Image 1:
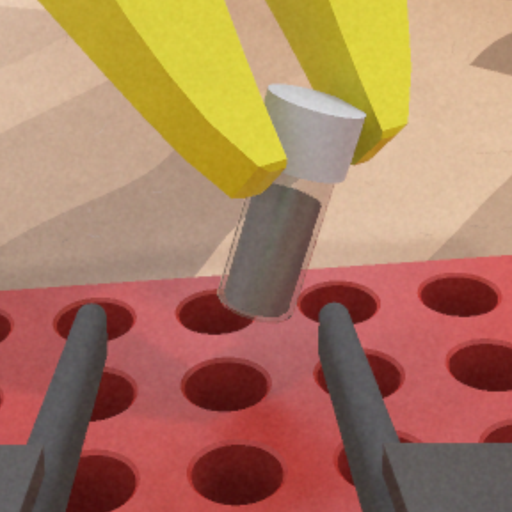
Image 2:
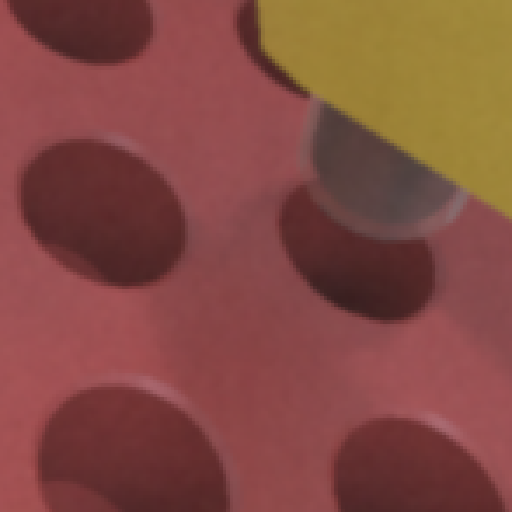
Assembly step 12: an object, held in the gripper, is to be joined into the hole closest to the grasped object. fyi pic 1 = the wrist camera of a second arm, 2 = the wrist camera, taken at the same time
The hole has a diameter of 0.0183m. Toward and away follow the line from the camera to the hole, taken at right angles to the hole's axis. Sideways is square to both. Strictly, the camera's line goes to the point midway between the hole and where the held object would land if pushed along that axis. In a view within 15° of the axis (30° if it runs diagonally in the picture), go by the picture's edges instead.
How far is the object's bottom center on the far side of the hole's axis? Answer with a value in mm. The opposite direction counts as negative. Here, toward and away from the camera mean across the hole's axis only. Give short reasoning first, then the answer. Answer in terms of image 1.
Image 1: bottom at (254, 306), hole at (226, 383)
Image 2: bottom at (382, 166), hole at (361, 242)
Let g be the gap along the axis, d the offset away from image 1's camera, and s the offset to the right in image 1
s ≈ 6.6 mm
In image 1 it looks 16.1 mm out along the axis: 0.8 g + 0.6 d - 0.01 s = 16.1
In image 2 it looks 7.1 mm out along the axis: 0.72 g - 0.56 d - 0.42 s = 7.1
Solving: g = 17.0 mm, d = 4.3 mm
Final answer: 4.3
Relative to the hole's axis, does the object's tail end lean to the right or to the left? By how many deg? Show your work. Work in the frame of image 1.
Bottom at (254, 306)
30 mm back along its center line: (294, 175)
If it were straight, that would be at (250, 180)
The difference has a component of 44.5 px to the right
At about 4.99 px/mm, that's 44.5 / 4.99 = 8.9 mm
Its tail end leans asin(8.9 / 30) = 17° that way, so its bottom points to the left
Final answer: 17 degrees right
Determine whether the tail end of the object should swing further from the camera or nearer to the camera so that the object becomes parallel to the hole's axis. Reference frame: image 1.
nearer
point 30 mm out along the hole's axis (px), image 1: (220, 265)
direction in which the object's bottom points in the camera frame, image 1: [-0.25, 0.88, 0.39]
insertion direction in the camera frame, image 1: [0.05, 0.83, 0.56]
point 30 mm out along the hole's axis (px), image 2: (499, 64)
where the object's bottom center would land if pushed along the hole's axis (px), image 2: (309, 263)
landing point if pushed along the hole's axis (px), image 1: (255, 371)
